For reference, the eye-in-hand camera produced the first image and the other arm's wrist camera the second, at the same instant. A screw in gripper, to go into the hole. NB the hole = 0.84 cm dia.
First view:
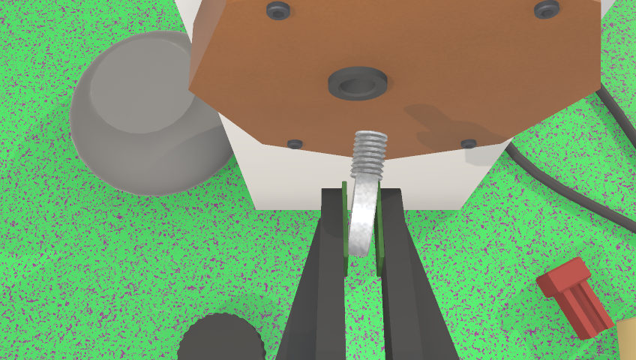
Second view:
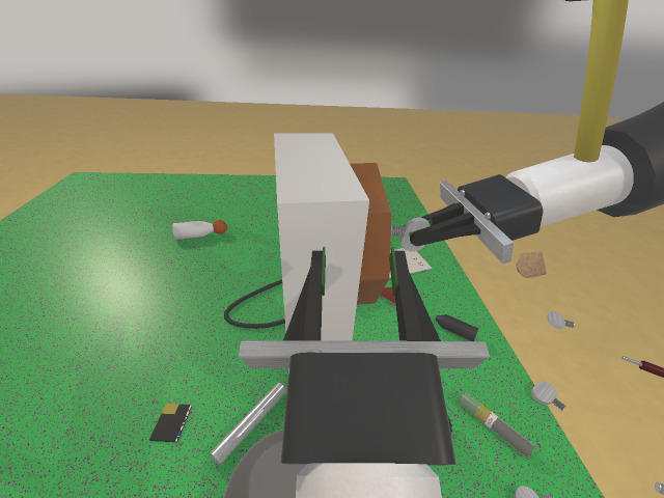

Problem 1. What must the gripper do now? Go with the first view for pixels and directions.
Swing the screw's rear end 8.4° right and 10.1° toward the camera, pivoting on its leading end. Shift the screw 3.1 mm left. Then slide it straight in.
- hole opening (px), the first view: (357, 87)
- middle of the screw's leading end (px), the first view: (371, 134)
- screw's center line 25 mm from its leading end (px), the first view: (358, 238)
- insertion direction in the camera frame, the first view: [0.00, -0.95, 0.32]
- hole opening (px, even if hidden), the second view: (374, 233)
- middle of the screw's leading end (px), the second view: (389, 230)
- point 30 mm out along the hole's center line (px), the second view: (415, 230)
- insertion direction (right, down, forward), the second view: [-0.98, 0.06, -0.17]
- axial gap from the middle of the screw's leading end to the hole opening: 12.1 mm
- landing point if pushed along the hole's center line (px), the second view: (373, 230)
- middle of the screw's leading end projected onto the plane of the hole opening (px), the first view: (370, 88)
